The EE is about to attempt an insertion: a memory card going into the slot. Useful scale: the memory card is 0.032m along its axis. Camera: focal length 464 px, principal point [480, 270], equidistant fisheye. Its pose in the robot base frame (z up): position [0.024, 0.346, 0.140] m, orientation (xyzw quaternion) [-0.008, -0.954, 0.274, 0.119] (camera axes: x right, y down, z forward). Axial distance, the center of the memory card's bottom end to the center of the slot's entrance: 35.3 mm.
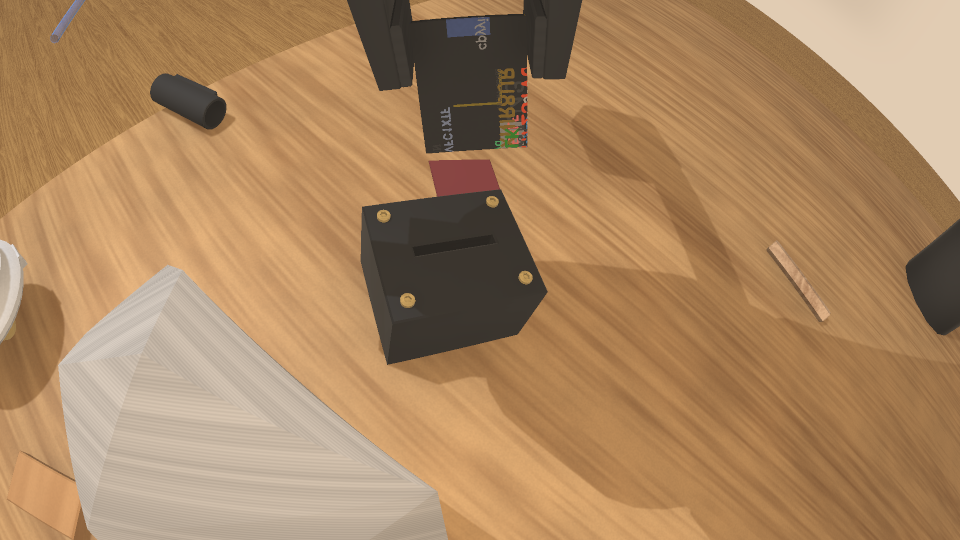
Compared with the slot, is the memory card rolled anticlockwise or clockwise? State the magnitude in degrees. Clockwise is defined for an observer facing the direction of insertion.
18° clockwise

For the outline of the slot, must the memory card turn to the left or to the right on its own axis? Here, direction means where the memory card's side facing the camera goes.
right

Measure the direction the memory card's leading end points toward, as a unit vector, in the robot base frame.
[-0.25, 0.25, -0.94]

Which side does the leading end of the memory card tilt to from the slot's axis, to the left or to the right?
right

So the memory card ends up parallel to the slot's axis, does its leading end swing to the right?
no

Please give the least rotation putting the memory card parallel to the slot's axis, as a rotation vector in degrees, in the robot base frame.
[-15, -14, 0]

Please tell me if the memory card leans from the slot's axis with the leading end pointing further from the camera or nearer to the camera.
nearer

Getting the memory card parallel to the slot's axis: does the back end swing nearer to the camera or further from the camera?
nearer

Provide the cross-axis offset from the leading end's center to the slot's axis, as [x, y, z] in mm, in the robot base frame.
[-1.3, 3.1, 0.0]

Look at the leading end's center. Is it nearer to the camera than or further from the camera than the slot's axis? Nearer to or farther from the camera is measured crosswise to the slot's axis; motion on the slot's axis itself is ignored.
further

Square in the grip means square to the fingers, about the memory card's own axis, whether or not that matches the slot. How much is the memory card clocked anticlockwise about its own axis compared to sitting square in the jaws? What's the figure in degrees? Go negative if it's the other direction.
0

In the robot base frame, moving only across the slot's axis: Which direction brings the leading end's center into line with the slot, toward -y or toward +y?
+y
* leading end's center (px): [476, 148]
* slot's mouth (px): [455, 243]
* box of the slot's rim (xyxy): [412, 233, 496, 255]
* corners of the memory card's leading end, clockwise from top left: [426, 149], [526, 143], [527, 147], [426, 154]
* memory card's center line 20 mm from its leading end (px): [471, 69]
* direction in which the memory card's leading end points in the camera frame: [0.05, 0.72, 0.69]
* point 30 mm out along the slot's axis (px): [478, 173]
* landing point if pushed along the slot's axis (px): [450, 234]
